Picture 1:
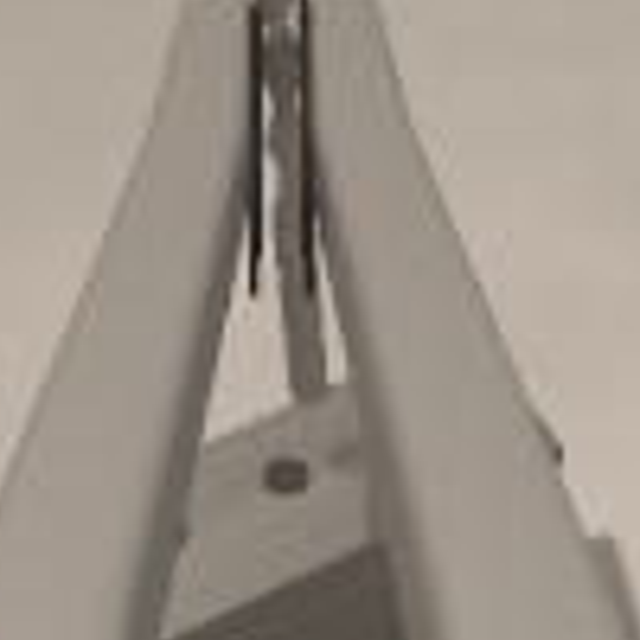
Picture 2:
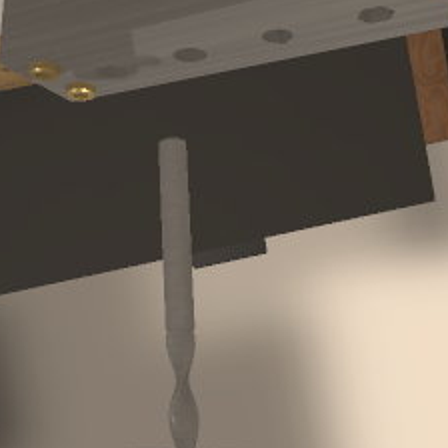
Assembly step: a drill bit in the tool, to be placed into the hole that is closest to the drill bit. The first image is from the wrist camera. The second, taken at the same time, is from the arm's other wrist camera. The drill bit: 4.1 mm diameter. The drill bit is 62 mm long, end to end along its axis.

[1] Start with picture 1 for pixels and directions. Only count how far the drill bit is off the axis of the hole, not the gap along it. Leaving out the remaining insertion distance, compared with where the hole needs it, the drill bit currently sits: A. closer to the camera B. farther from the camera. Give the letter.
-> B
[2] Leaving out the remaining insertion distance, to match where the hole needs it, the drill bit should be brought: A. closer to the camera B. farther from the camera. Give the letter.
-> A
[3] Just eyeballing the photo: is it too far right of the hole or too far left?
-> It's too far right.
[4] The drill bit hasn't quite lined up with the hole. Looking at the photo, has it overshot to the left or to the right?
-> It has overshot to the right.
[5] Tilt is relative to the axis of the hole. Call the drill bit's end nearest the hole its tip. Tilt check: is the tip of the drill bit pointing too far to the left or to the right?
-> right
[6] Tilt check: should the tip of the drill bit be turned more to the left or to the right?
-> left
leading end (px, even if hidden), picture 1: (309, 391)
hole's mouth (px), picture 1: (286, 477)
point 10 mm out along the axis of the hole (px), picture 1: (285, 424)
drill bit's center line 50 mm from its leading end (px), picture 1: (278, 64)
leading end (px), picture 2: (172, 140)
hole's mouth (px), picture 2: (189, 55)
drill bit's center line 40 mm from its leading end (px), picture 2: (184, 424)
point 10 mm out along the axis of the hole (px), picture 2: (189, 116)
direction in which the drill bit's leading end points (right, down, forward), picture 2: [-0.04, -0.95, 0.32]
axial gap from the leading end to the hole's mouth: 13.1 mm
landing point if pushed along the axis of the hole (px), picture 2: (173, 60)
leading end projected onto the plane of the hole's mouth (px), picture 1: (309, 461)
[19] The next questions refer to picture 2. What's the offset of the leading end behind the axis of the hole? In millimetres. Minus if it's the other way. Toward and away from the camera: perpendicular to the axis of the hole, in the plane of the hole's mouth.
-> 2.0
